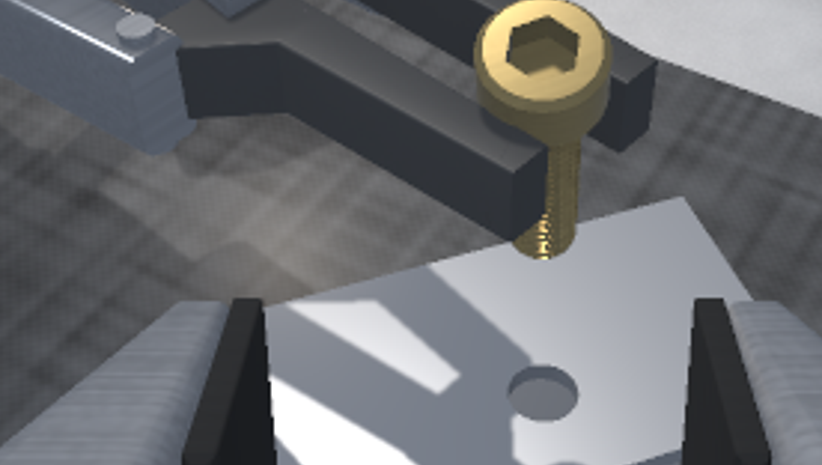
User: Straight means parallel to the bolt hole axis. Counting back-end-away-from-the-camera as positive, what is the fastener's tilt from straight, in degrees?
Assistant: -18 degrees
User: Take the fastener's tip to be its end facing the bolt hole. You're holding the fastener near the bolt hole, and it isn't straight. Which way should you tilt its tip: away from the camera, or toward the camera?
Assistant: toward
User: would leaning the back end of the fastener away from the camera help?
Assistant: yes
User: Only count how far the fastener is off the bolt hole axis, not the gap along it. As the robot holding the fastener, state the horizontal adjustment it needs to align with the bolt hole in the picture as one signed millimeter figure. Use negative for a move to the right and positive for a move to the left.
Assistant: -2 mm
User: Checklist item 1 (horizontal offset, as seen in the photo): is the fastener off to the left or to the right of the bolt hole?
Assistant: Left
